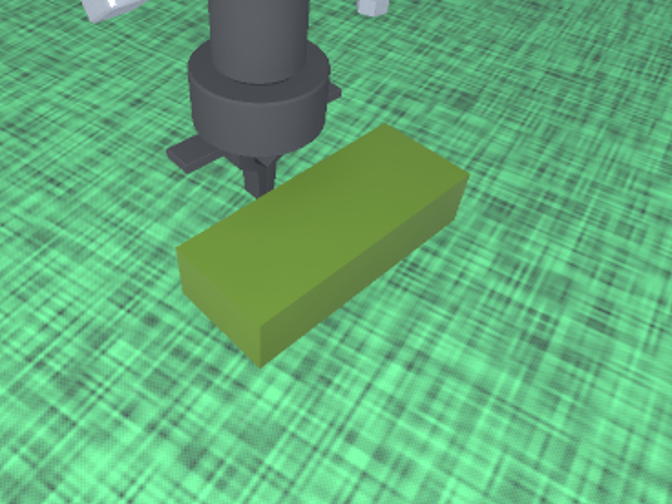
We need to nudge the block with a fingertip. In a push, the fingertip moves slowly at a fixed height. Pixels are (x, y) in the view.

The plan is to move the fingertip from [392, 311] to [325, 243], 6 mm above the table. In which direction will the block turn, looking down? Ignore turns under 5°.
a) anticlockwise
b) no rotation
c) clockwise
b
